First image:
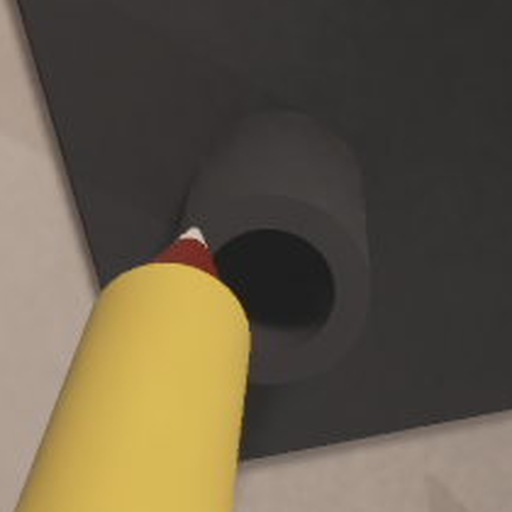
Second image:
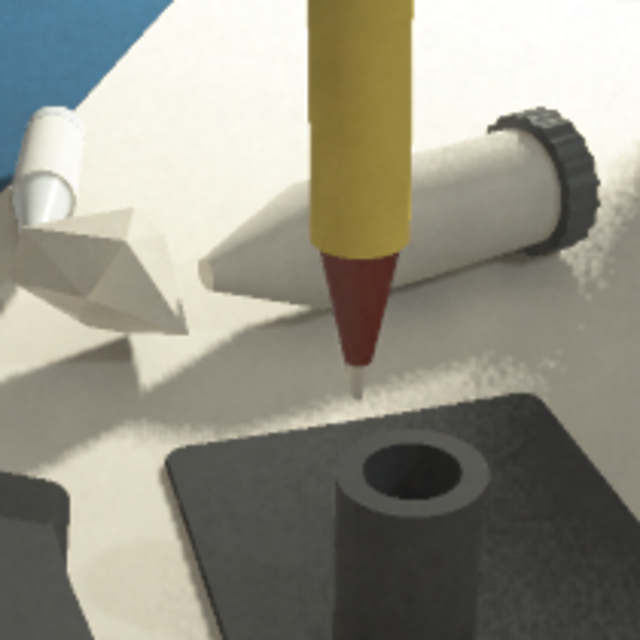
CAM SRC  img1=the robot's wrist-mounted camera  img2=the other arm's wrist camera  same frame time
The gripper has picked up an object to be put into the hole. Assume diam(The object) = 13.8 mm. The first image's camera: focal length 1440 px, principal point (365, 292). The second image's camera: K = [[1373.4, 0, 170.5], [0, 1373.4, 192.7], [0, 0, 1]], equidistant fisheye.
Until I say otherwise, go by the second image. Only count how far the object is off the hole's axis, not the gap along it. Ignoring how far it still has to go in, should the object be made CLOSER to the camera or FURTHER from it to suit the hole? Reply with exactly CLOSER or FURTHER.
CLOSER
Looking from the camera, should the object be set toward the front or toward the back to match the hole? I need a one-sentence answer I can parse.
It should be set toward the front.
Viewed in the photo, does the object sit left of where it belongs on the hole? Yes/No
Yes
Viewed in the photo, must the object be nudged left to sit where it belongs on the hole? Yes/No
No
